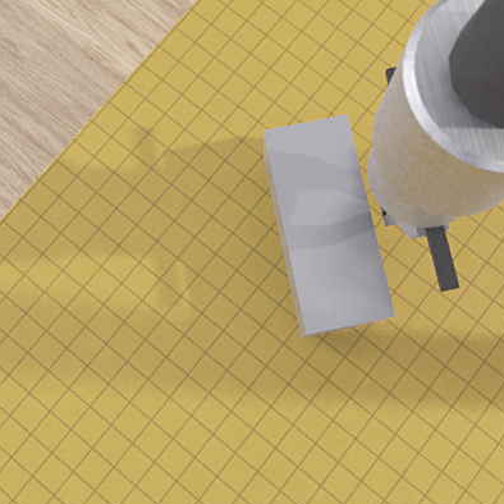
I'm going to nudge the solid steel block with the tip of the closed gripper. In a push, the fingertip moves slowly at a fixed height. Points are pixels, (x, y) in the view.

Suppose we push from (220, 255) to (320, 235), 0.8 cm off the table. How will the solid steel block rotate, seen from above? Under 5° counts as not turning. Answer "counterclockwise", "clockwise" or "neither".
neither

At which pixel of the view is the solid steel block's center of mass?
(323, 230)
